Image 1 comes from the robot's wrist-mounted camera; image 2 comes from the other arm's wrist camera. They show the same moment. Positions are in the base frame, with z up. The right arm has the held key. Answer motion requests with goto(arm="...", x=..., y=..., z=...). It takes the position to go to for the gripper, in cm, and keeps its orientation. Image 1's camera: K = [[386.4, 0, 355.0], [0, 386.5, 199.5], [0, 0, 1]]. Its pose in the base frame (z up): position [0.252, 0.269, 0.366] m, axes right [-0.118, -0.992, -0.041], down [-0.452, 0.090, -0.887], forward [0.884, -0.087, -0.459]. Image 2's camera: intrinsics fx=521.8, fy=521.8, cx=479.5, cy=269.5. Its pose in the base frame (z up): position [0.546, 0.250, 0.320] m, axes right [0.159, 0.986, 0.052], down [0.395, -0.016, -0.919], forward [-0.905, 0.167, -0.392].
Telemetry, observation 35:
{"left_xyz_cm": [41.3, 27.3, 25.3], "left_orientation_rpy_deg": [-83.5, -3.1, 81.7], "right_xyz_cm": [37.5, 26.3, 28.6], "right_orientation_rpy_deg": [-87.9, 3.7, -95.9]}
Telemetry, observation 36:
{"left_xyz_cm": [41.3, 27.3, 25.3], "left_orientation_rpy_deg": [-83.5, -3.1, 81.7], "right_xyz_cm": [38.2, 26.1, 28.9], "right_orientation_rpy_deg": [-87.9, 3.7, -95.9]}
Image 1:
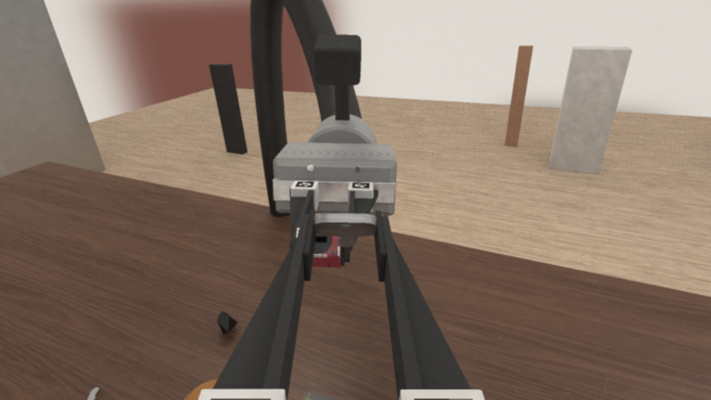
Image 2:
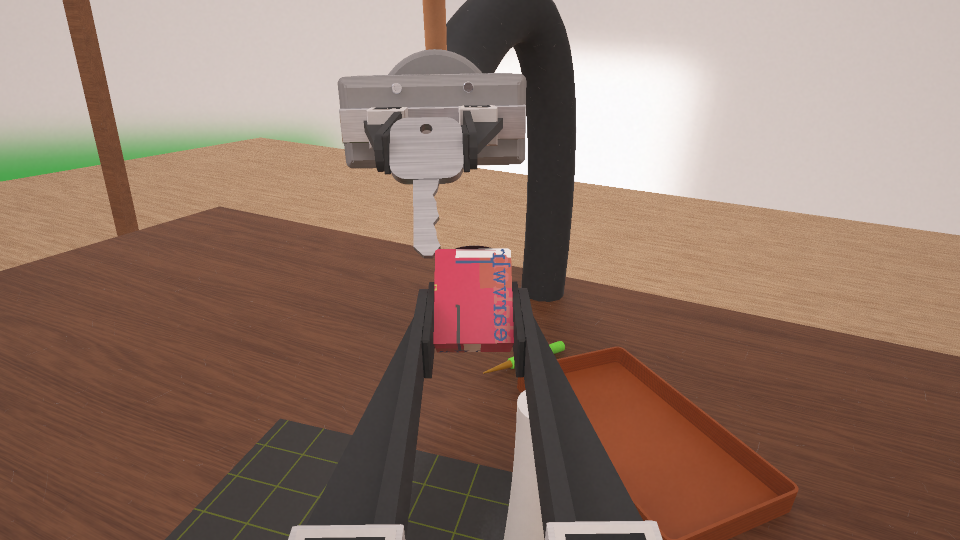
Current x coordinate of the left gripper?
41.3 cm
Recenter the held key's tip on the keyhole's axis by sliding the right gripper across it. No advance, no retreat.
goto(arm="right", x=38.6, y=27.4, z=29.1)
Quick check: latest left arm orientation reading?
[-83.5, -3.1, 81.7]
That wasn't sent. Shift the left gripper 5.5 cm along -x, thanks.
goto(arm="left", x=35.8, y=27.3, z=25.3)
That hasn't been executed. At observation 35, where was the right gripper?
[37.5, 26.3, 28.6]
